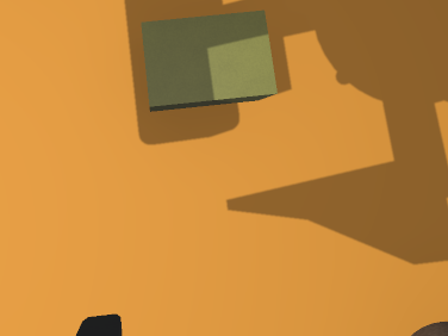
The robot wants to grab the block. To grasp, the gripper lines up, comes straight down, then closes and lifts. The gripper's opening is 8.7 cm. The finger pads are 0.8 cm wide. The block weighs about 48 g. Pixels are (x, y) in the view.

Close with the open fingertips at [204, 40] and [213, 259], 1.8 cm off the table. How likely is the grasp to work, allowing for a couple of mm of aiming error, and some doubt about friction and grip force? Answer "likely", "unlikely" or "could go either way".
unlikely
